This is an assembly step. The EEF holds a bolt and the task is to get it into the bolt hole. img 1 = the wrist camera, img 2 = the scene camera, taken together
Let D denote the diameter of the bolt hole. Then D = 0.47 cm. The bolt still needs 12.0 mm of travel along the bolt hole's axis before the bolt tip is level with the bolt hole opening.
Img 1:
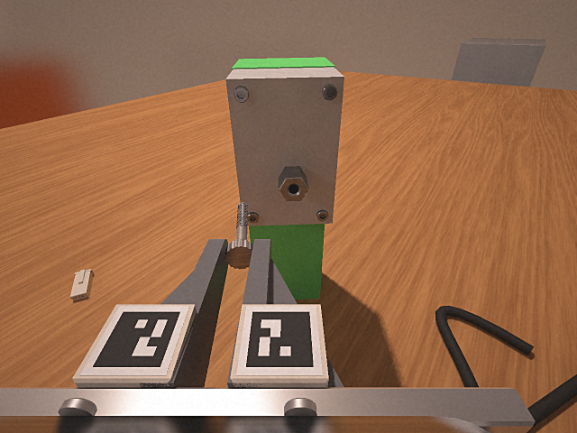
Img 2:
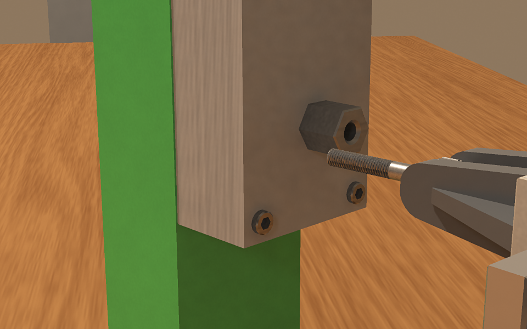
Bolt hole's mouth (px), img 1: (293, 190)
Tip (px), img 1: (242, 206)
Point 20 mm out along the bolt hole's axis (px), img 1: (296, 215)
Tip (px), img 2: (331, 156)
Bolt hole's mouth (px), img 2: (352, 132)
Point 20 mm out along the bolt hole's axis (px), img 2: (419, 146)
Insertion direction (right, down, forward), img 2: [-0.70, -0.19, 0.69]
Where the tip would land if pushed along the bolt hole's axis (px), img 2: (292, 147)
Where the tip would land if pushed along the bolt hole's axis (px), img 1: (245, 191)
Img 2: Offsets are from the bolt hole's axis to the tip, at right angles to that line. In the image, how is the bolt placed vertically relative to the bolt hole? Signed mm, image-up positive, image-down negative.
-6.6 mm
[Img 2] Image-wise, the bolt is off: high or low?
Low
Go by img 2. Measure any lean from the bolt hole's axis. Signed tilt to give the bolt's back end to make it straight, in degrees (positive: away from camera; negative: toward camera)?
-3.5°
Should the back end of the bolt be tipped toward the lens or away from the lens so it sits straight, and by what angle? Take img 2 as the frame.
Toward the lens, 3.5°
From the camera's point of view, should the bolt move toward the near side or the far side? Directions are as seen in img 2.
Toward the far side.
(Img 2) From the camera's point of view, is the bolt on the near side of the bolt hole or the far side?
The near side.
